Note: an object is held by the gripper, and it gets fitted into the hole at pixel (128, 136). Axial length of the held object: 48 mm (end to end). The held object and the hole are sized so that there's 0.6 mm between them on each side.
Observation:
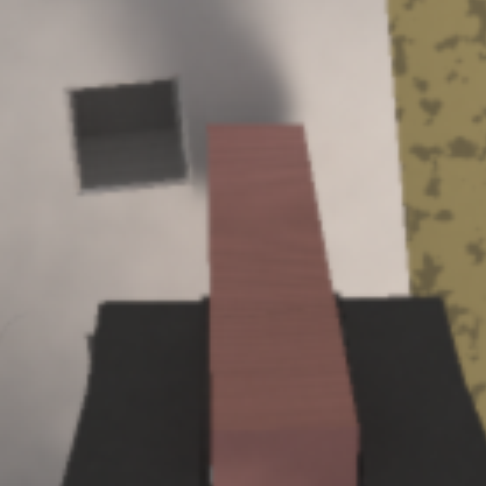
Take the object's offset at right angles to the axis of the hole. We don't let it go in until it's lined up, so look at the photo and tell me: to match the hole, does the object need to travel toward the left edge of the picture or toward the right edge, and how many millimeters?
Toward the left edge, 9.8 mm
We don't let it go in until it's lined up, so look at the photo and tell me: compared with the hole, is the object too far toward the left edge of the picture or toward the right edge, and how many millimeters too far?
Toward the right edge, 9.8 mm
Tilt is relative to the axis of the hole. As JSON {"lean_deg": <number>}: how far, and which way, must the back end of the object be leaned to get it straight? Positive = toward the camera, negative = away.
{"lean_deg": 2}
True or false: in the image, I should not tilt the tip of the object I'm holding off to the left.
False
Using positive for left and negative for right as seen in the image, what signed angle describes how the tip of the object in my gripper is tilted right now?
-5°
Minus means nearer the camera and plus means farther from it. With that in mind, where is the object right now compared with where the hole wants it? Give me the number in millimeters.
+4.7 mm
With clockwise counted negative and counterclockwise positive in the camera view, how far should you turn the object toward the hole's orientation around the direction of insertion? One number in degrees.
+5°
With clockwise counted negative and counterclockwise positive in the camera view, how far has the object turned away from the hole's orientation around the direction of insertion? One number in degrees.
-5°
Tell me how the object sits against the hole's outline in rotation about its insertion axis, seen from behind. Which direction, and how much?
Clockwise, 5 degrees
